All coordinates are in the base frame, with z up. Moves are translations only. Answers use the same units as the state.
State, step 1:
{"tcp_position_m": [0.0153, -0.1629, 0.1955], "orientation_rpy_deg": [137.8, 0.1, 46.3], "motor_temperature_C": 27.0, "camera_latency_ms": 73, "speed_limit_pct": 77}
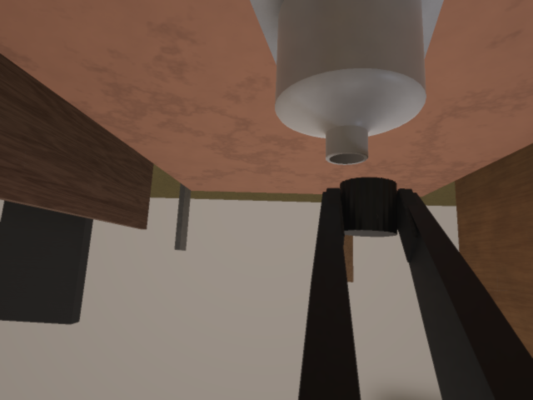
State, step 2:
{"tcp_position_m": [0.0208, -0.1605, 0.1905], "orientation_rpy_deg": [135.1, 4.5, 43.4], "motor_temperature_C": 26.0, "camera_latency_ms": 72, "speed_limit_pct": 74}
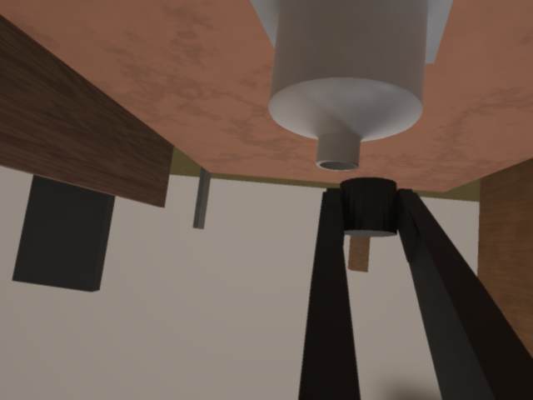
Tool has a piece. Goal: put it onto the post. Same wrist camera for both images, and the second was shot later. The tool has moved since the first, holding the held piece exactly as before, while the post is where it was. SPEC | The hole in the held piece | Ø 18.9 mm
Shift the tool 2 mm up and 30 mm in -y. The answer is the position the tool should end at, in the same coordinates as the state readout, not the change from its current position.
[0.0208, -0.1905, 0.1925]
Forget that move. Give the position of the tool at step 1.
[0.0153, -0.1629, 0.1955]
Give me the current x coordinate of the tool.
0.0208
